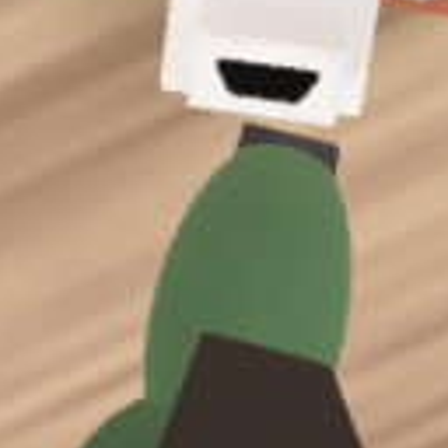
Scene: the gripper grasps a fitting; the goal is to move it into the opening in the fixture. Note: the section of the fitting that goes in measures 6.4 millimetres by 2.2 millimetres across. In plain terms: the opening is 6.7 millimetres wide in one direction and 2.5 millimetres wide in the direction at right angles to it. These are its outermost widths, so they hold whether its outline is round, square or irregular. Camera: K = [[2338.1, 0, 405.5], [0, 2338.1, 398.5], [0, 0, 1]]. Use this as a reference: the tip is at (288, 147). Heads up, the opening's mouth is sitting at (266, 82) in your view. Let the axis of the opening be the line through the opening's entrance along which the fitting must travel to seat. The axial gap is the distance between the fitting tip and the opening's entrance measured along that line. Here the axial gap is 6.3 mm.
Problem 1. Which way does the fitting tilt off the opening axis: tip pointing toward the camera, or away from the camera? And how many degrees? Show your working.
If it were straight, the fitting would be seen about 30° from end-on
It's seen about 22° from end-on
Its back end leans 30 - 22 = 8° toward the camera, so its tip points away from the camera
So: 8° away
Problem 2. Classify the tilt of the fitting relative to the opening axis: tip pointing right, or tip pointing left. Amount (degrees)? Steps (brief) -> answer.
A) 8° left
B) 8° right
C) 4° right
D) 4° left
Tip at (288, 147)
20 mm back along its center line: (258, 278)
If it were straight, that would be at (280, 323)
The difference has a component of 24.5 px left
At about 17.72 px/mm, that's 24.5 / 17.72 = 1.4 mm
Its back end leans asin(1.4 / 20) = 4° that way, so its tip points right
So: C
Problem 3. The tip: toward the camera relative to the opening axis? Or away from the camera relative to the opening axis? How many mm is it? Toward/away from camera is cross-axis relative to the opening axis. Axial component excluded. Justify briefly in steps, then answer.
Tip at (288, 147), opening at (266, 82)
Gap along the axis ≈ 6.3 mm
Pushed straight in, it lands at (291, 99)
Its miss has a component of 15.6 px away from the camera
Scale that way ≈ 13.46 px/mm
Offset = 15.6 / 13.46 = 1.2 mm
So: 1.2 mm away
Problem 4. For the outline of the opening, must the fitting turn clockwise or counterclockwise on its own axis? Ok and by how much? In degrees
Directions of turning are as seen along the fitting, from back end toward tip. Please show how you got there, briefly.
Across its tip, its midline runs from (240, 135) to (336, 159)
Matched to the opening, that would run from (240, 139) to (337, 156)
So it's rolled about 5° clockwise
So: 5° counterclockwise
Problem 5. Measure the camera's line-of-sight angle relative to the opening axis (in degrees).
28
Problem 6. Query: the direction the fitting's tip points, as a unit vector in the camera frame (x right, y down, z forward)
[0.04, -0.46, 0.89]
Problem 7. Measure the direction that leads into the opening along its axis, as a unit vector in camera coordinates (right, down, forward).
[-0.02, -0.59, 0.81]
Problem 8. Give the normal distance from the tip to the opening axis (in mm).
2.1
